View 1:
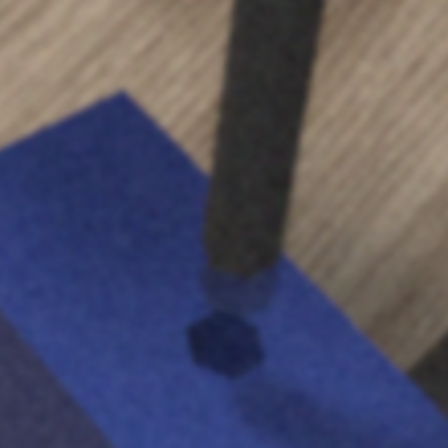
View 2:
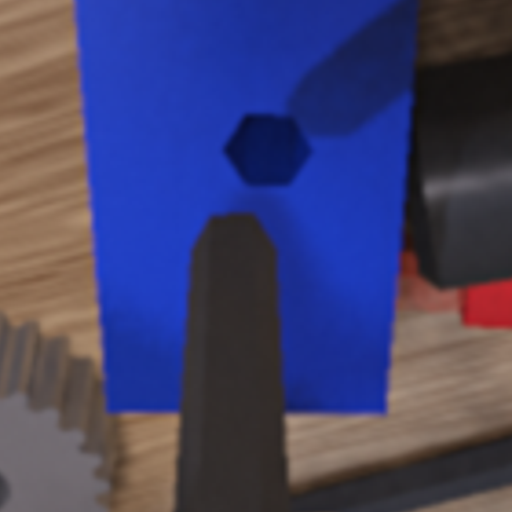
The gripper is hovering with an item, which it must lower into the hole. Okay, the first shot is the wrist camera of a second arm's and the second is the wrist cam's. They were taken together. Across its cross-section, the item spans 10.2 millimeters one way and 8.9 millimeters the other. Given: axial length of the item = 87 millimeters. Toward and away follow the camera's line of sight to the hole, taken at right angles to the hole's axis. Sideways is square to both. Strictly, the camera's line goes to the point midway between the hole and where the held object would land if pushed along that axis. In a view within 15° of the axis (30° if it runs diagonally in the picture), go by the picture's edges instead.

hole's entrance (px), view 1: x=225, y=344
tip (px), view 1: x=239, y=252
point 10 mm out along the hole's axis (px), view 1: x=241, y=303
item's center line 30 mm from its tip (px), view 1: x=269, y=64
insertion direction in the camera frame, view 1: [-0.02, 0.59, 0.81]
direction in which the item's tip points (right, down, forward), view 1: [0.07, 0.71, 0.70]
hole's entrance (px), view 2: x=267, y=150
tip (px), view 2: x=233, y=247
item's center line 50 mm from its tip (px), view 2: x=232, y=458
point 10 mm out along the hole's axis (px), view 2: x=267, y=191
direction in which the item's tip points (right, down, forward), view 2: [-0.03, -0.54, 0.84]
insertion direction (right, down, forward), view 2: [-0.01, -0.69, 0.73]
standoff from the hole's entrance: 23 mm
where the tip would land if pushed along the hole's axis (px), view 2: x=236, y=147
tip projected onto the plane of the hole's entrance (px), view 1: x=200, y=354
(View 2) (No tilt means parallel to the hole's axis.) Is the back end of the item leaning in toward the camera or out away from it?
toward
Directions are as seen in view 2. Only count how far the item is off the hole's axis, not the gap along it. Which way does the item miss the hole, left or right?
left
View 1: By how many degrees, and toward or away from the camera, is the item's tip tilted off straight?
7 degrees, toward the camera.
